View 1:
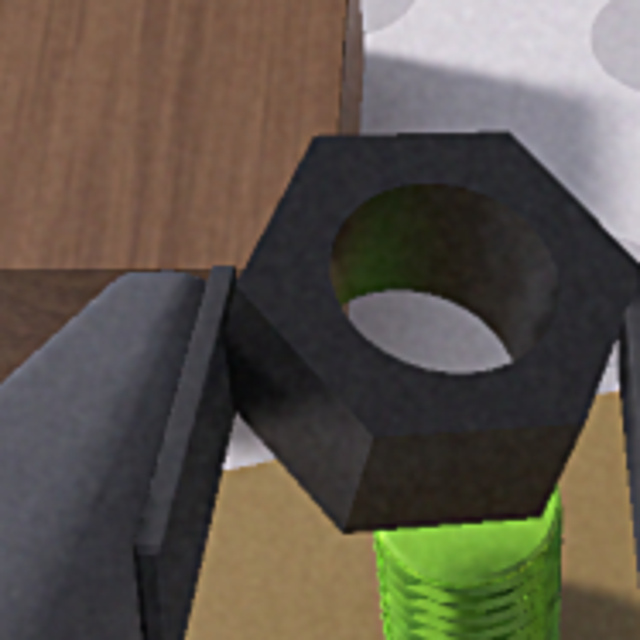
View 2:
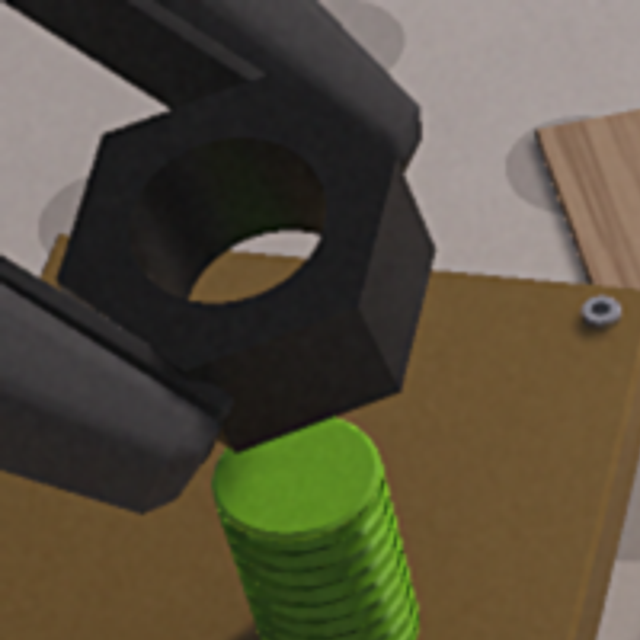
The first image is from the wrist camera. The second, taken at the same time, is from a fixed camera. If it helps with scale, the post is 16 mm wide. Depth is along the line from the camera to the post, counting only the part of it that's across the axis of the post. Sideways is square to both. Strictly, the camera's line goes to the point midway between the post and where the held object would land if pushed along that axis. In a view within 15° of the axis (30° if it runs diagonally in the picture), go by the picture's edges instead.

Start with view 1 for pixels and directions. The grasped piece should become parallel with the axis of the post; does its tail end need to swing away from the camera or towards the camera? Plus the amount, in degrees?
Away, 1°
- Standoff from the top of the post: 17.4 mm
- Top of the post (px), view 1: (466, 498)
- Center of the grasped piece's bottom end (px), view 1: (411, 379)
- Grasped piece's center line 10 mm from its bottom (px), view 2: (241, 243)
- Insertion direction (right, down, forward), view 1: [-0.01, 0.58, 0.81]
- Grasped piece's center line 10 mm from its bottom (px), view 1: (436, 304)
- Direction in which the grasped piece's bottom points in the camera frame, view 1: [-0.23, 0.56, 0.79]
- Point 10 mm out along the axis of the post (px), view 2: (273, 397)
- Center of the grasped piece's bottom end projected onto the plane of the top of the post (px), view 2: (315, 443)
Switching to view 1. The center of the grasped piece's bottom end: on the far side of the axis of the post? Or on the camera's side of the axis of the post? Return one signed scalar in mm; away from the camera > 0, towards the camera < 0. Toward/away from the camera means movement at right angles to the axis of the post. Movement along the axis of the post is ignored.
0.3
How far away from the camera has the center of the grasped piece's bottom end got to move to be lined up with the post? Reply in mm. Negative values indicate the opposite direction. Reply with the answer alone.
-0.3
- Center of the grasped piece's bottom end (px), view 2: (278, 309)
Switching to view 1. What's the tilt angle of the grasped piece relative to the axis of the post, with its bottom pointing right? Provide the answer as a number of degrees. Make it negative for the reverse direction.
-13
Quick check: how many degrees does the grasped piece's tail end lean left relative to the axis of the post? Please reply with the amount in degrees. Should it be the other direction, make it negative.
-13
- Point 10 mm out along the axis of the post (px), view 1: (464, 433)
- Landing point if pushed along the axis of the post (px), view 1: (420, 498)
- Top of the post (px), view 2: (295, 472)
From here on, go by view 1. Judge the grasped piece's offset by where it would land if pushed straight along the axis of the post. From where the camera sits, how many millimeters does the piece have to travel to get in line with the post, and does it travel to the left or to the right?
3.8 mm, to the right
